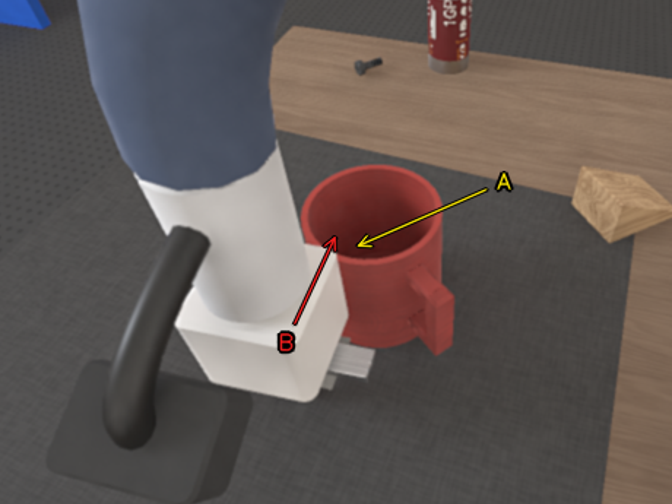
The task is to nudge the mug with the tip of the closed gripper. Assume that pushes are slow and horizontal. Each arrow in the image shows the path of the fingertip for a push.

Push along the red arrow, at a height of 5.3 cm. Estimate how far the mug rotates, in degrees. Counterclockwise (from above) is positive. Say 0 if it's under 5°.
-32
